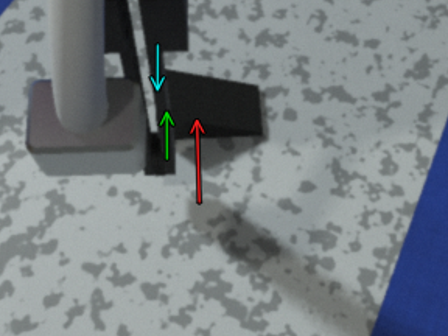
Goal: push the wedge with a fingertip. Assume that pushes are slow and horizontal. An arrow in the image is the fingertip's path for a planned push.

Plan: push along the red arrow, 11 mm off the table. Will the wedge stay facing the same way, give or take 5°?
Yes
